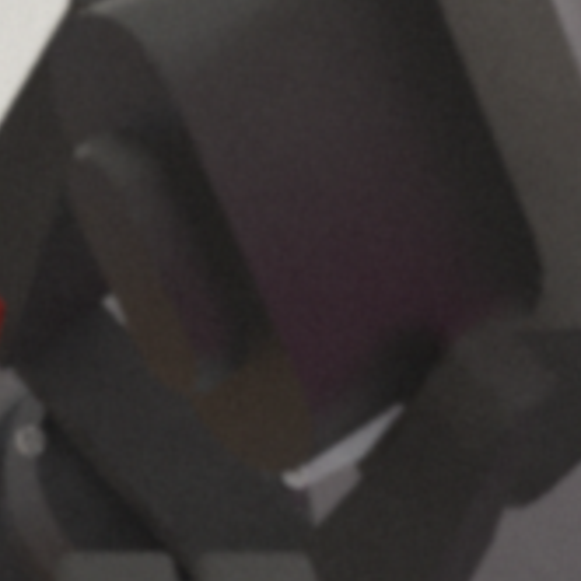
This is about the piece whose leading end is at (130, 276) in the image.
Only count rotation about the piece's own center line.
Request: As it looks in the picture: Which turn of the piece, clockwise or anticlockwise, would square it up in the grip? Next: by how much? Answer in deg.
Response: 31° anticlockwise
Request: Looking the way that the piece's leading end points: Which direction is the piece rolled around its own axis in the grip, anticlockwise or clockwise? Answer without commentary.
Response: Anticlockwise
